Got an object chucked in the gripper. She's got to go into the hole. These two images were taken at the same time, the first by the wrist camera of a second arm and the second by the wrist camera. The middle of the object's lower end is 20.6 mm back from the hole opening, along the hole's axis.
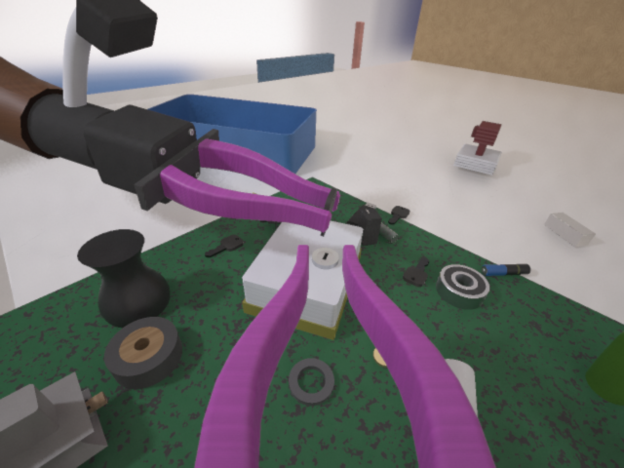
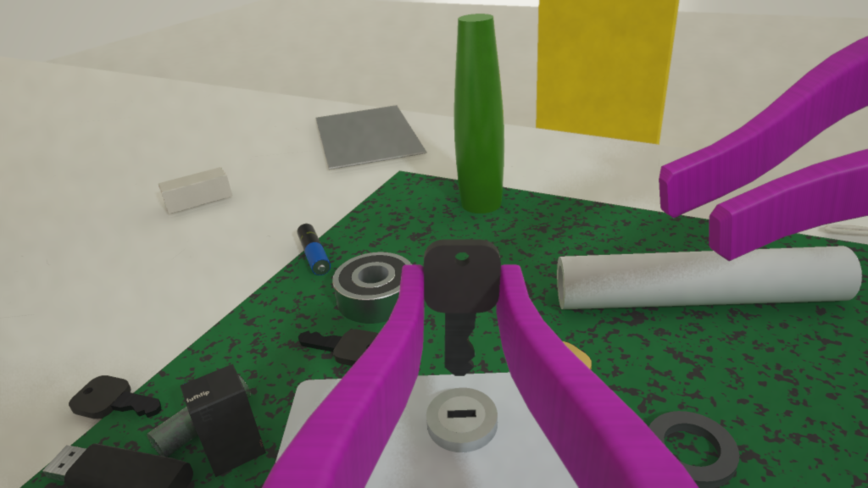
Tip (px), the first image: [322, 235]
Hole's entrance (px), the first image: [325, 256]
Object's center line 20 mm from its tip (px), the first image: [327, 215]
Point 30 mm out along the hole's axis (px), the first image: [327, 226]
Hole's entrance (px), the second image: [461, 413]
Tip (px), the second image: [459, 373]
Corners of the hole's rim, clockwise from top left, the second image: [447, 410], [475, 409], [476, 417], [447, 418]
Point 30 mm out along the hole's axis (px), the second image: [456, 340]
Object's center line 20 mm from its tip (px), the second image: [460, 312]
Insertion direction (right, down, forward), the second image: [0.07, 0.84, 0.53]
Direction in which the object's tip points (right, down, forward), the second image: [0.00, 0.91, 0.41]
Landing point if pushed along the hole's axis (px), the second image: [462, 422]
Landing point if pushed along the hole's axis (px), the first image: [321, 255]

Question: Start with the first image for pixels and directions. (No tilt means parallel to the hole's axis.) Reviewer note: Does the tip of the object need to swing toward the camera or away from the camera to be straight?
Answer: The tip needs to swing 5.7° toward the camera.

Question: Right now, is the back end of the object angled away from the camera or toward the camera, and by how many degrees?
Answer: Toward the camera, 5.7 degrees

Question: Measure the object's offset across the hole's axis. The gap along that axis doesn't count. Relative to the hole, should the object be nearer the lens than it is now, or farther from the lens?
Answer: Nearer

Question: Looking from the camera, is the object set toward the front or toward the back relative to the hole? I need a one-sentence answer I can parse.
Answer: It is set toward the back.

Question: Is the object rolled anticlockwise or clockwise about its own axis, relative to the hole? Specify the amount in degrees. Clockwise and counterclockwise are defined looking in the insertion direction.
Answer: 1.1° anticlockwise

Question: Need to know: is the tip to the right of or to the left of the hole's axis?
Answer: Left

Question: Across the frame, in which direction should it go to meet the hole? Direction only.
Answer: right

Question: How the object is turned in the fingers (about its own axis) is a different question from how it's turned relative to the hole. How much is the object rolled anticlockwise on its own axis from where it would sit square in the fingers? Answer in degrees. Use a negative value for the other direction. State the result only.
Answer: 0.0
